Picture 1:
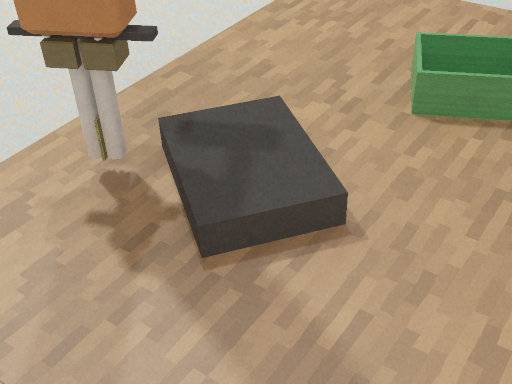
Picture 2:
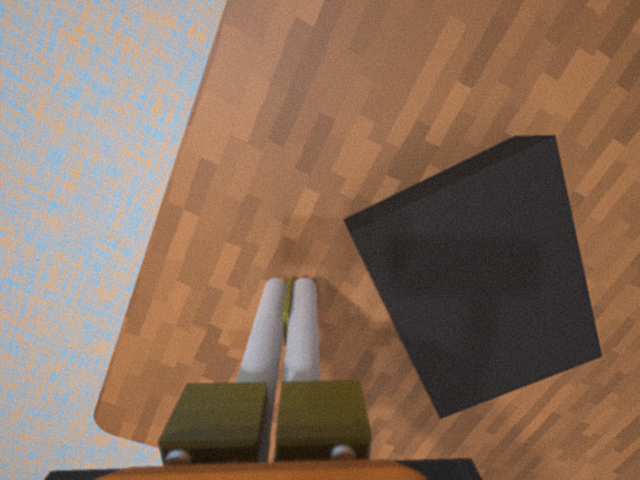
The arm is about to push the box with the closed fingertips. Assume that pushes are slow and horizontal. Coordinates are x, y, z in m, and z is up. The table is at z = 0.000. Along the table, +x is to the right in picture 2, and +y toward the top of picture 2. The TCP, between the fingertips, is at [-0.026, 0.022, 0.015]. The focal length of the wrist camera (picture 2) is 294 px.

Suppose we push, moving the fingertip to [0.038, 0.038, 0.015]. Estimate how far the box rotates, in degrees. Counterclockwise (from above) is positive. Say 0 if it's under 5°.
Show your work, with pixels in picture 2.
The push goes from [290, 290] to [409, 260].
In picture 2, it goes mostly right.
The center of mass is at [474, 288].
The push's line passes above the center of mass.
Pushing right, above the center of mass, turns it clockwise.
Answer: -15

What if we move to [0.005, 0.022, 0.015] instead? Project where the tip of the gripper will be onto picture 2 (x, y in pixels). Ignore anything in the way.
[347, 289]

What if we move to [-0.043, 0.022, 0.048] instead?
[245, 327]
